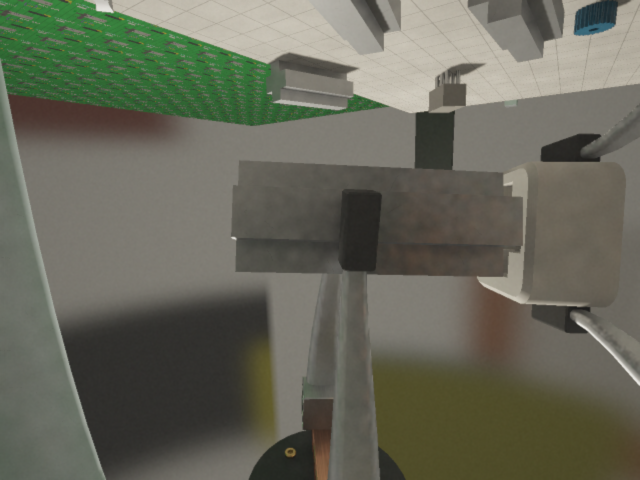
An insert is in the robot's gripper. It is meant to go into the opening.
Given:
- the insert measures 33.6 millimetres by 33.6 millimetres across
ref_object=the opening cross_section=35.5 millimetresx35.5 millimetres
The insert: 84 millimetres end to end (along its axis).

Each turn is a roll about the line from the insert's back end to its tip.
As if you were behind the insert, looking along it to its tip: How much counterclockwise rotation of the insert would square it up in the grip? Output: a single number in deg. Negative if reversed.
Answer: -16
